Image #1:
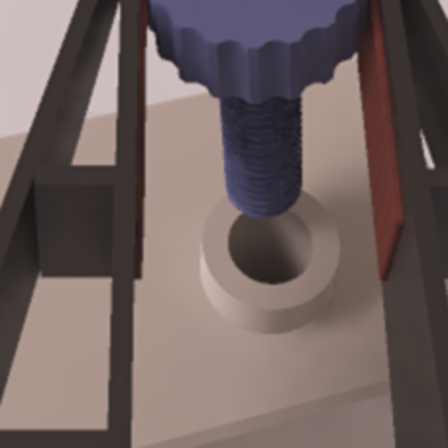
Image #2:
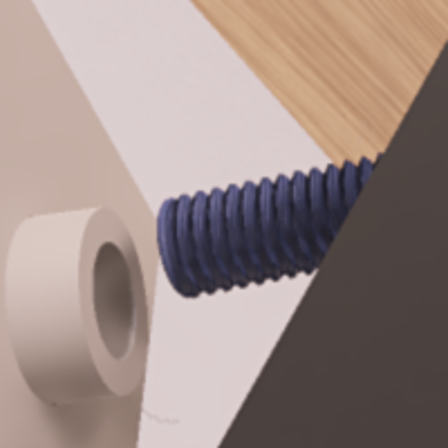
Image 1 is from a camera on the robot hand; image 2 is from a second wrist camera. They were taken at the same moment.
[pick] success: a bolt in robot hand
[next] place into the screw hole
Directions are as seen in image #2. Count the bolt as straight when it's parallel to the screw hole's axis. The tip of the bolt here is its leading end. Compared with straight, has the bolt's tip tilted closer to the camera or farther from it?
Farther from the camera.
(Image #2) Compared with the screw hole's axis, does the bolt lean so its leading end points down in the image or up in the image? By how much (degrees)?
4° down
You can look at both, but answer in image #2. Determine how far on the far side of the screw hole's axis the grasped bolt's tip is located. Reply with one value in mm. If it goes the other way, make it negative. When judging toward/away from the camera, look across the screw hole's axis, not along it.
+2.8
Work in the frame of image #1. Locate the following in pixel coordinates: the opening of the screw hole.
(271, 243)
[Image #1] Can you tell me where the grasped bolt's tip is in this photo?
(264, 184)
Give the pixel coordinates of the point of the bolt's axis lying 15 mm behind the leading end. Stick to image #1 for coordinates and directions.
(260, 101)
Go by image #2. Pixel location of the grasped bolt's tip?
(176, 248)
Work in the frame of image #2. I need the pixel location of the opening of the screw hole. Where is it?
(115, 301)
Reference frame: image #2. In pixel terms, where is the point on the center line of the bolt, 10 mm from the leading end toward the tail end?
(303, 222)
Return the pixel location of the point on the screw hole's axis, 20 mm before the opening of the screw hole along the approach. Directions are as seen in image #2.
(381, 266)
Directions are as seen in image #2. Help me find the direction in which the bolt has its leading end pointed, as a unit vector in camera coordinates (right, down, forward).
[-0.97, 0.20, 0.13]
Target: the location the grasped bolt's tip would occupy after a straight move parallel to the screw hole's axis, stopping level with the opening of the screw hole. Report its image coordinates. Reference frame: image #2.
(122, 255)
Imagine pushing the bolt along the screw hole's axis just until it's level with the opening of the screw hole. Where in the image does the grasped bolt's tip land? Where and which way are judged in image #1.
(261, 205)
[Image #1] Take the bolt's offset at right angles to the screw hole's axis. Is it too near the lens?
No
